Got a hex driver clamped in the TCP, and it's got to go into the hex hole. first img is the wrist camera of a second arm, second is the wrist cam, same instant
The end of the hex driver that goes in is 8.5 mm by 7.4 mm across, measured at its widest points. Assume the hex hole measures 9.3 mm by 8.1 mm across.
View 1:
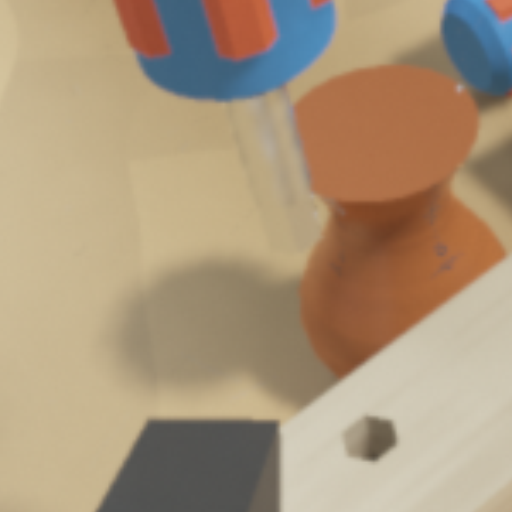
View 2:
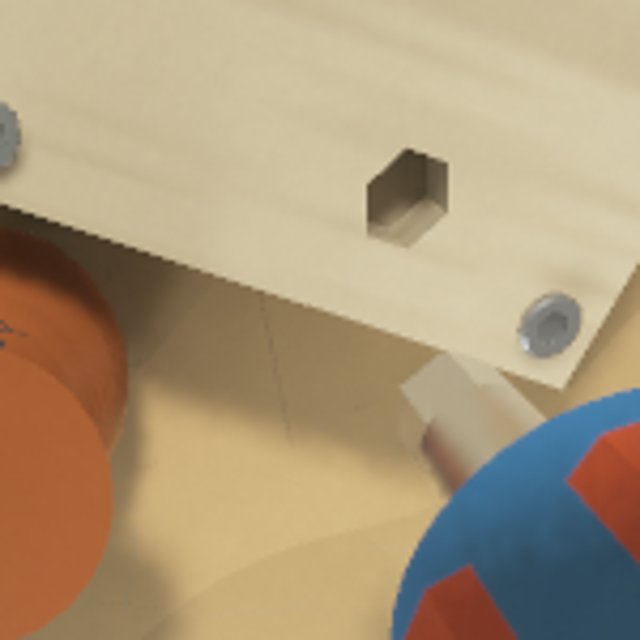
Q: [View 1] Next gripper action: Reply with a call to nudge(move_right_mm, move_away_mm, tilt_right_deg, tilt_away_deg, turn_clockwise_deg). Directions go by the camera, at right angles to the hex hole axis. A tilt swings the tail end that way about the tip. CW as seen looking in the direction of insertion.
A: nudge(4.0, -7.5, 2, 1, 0)
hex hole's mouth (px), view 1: (369, 438)
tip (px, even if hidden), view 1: (294, 236)
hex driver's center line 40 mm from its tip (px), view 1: (232, 17)
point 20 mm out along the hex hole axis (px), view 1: (351, 352)
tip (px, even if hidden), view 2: (443, 399)
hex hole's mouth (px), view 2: (406, 199)
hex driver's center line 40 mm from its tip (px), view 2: (614, 615)
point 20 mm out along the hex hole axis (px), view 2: (450, 242)
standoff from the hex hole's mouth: 3.81 cm
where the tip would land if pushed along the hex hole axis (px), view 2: (365, 288)
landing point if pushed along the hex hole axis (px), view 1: (335, 407)
